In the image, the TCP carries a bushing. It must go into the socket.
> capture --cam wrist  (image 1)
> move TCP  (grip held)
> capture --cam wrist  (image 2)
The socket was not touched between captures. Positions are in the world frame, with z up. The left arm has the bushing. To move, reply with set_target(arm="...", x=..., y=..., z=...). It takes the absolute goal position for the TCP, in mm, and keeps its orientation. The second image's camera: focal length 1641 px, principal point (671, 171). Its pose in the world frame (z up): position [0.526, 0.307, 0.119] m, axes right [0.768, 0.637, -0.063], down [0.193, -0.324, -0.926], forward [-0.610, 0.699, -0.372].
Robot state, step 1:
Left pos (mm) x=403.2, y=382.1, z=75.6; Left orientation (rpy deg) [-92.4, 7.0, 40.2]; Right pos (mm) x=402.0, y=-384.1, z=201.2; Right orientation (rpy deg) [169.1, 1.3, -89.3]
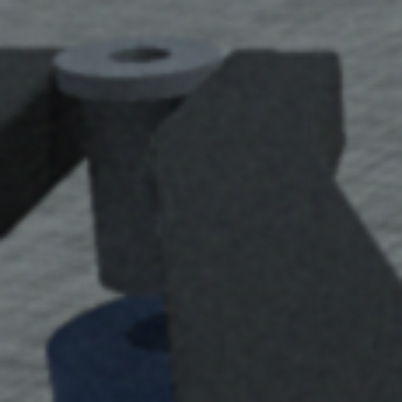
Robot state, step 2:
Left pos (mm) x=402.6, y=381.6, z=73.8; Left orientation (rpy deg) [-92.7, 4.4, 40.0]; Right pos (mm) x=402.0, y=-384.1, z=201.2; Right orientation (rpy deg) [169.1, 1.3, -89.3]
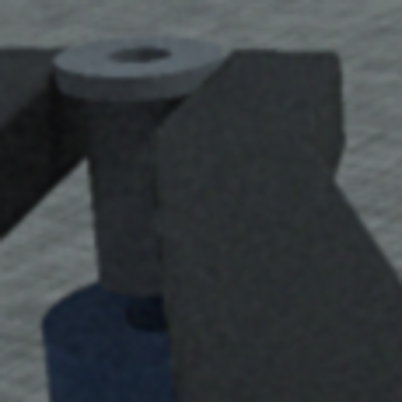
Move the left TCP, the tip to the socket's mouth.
set_target(arm="left", x=407.5, y=380.8, z=72.0)

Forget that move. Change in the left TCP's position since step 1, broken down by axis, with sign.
x=-0.6, y=-0.5, z=-1.8

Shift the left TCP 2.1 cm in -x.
set_target(arm="left", x=381.6, y=381.6, z=73.8)
